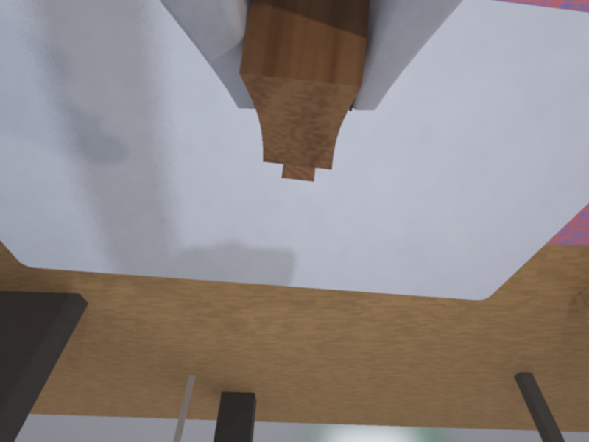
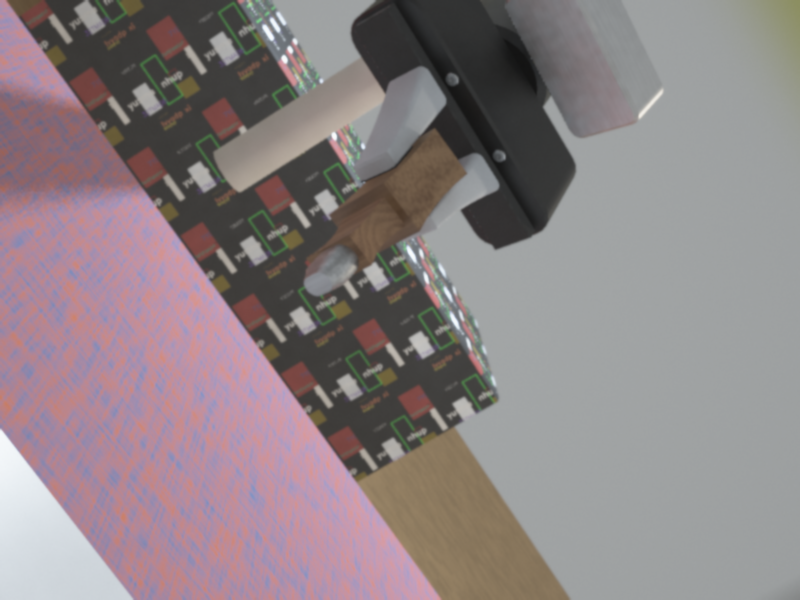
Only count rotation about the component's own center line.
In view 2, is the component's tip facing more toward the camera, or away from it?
Toward
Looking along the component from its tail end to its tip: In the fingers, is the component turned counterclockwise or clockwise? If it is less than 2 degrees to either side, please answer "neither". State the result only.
Clockwise
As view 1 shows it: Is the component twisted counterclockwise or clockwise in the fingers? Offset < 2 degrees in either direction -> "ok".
Clockwise
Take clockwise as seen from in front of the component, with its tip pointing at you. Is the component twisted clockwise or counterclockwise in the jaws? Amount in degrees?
5.4 degrees counterclockwise
